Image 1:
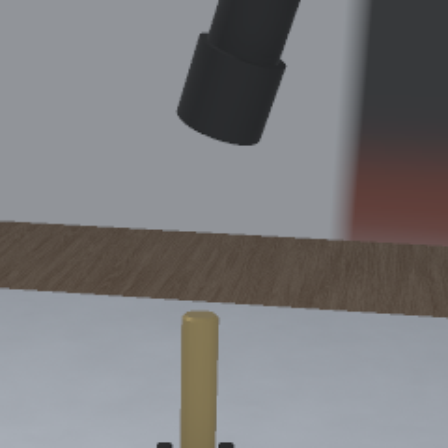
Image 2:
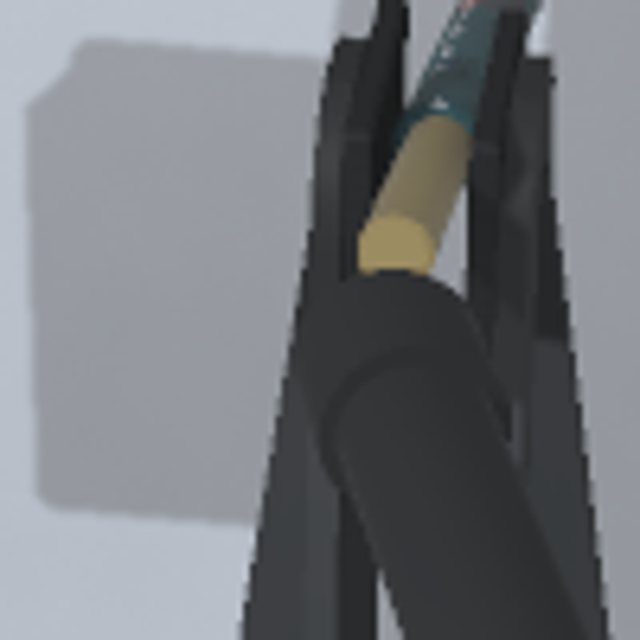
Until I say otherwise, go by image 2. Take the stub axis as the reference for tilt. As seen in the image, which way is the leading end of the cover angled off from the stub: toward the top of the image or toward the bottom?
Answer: top
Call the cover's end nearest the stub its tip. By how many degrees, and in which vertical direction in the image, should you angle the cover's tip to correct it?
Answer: 13° down
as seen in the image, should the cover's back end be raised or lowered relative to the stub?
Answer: it should be raised.
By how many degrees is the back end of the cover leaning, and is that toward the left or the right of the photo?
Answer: 16°, toward the right.
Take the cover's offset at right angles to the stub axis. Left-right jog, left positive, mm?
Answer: 1.9 mm
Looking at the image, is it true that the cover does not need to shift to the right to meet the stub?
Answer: Yes
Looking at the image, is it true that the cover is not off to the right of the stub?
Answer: No
